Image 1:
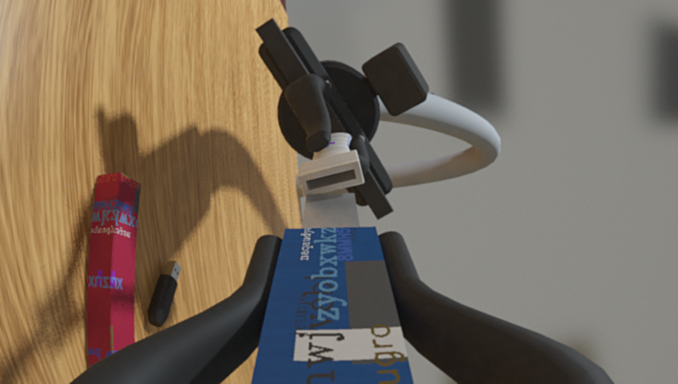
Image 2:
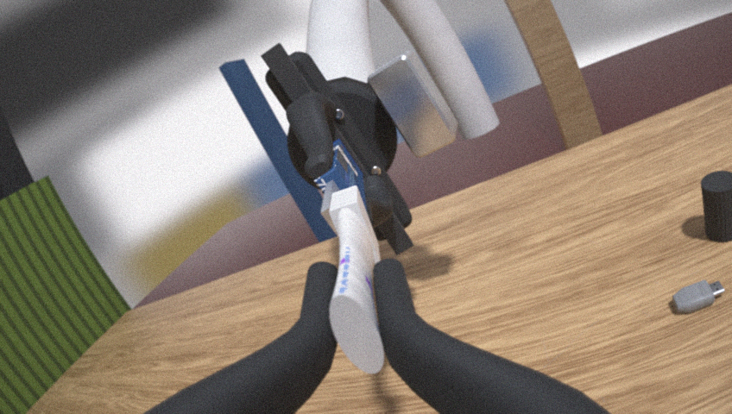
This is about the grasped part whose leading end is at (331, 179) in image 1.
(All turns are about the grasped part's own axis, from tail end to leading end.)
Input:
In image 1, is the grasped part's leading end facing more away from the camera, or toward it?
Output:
toward
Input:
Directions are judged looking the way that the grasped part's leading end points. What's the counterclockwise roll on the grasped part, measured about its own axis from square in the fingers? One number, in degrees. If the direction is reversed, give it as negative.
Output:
+17.3
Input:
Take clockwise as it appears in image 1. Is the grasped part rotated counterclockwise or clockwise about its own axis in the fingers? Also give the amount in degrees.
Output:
clockwise, 17.3°
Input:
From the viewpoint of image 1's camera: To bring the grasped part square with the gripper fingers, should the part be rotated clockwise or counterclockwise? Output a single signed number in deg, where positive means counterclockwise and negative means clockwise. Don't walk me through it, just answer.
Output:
+17.3
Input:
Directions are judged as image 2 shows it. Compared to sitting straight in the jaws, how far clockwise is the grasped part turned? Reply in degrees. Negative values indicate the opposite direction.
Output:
-17.3
